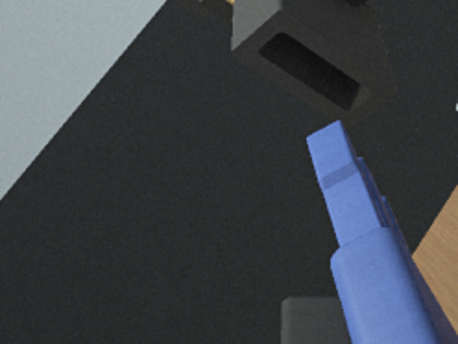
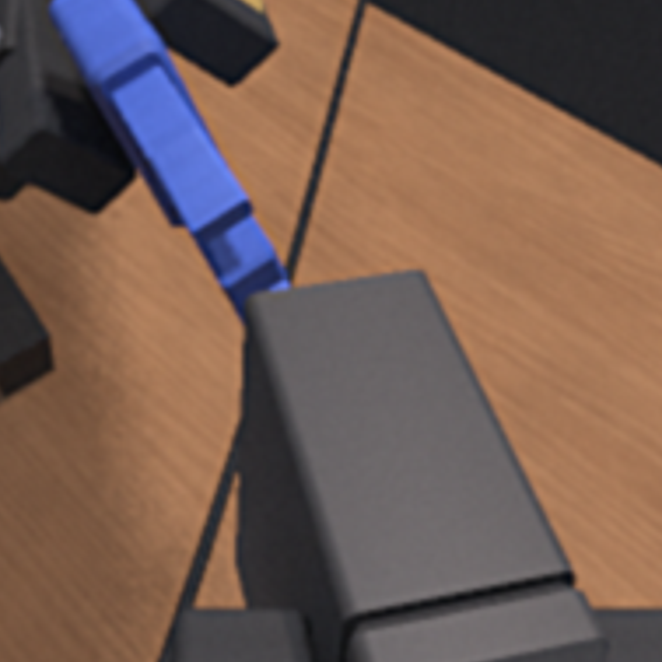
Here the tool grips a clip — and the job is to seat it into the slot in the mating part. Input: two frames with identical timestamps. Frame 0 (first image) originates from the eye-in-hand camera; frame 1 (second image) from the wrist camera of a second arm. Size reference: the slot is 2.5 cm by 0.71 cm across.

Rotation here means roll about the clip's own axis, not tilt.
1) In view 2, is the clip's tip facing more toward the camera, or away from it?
Toward

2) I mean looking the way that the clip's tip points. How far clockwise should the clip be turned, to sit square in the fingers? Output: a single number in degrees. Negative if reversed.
26.1
